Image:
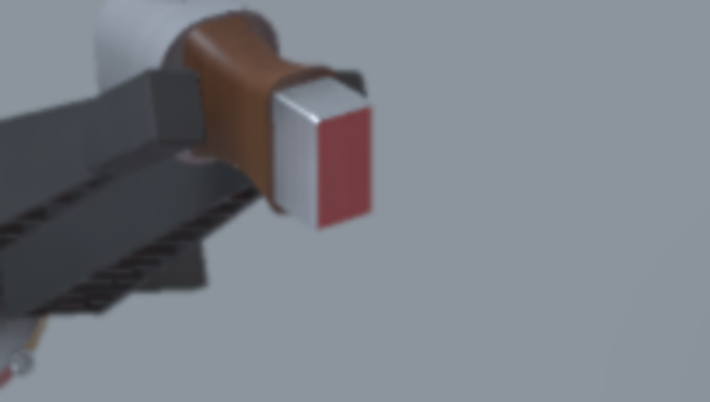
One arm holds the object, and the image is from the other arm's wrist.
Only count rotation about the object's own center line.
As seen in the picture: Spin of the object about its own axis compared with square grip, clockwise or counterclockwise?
Counterclockwise
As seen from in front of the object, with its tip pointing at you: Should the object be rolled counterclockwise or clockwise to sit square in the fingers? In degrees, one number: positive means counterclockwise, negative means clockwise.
-15.0
